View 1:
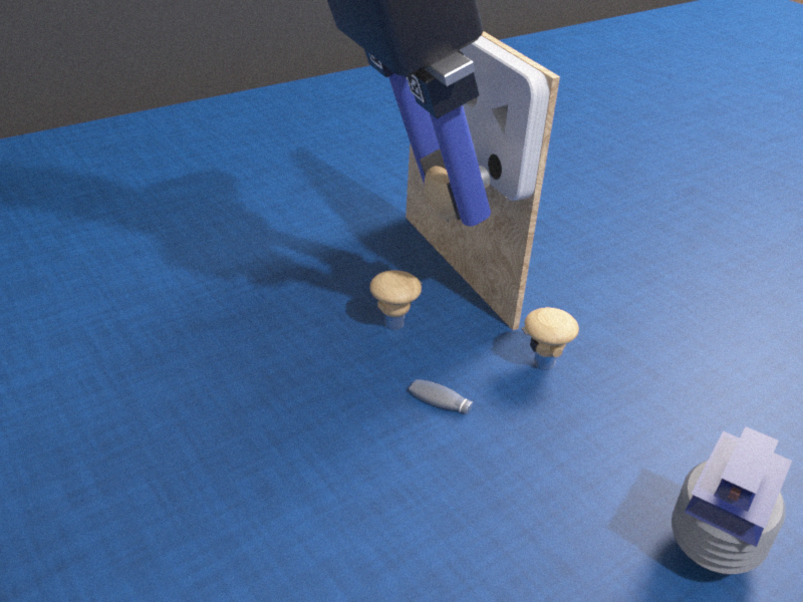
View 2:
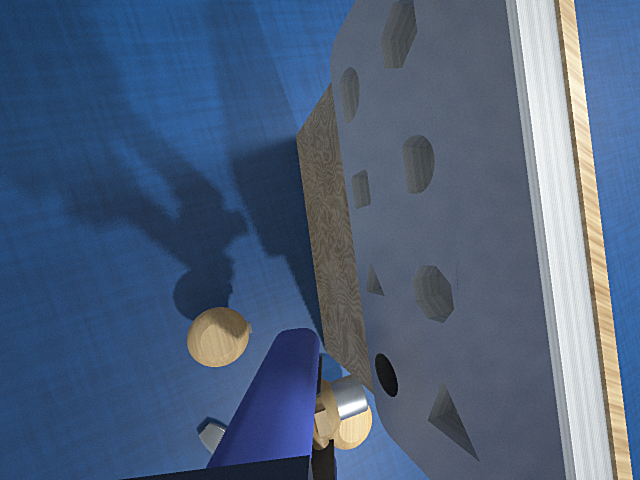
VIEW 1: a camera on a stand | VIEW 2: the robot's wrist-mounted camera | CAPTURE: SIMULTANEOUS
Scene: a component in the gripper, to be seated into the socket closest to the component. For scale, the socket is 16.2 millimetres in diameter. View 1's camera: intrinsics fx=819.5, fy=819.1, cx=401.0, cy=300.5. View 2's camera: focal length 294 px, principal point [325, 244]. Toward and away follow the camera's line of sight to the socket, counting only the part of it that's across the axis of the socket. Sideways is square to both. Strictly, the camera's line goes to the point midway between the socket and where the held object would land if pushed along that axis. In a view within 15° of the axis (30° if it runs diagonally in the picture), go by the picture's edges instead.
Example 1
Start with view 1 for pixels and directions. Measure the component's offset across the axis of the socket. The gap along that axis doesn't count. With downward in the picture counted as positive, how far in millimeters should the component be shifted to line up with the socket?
-4.5 mm
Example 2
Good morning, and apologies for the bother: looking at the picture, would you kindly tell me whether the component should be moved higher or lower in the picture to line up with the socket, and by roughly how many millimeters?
Higher, by 4.5 mm
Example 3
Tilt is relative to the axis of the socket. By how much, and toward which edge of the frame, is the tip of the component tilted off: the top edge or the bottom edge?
10° toward the top edge
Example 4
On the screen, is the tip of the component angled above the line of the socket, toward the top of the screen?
Yes
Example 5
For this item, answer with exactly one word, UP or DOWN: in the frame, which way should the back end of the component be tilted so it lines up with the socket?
UP
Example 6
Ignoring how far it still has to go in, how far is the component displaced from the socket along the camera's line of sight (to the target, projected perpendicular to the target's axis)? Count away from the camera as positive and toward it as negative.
-2.8 mm
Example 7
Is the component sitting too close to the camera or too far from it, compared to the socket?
Too close
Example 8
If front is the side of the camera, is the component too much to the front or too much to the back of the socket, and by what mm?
Too much to the front, 2.8 mm.
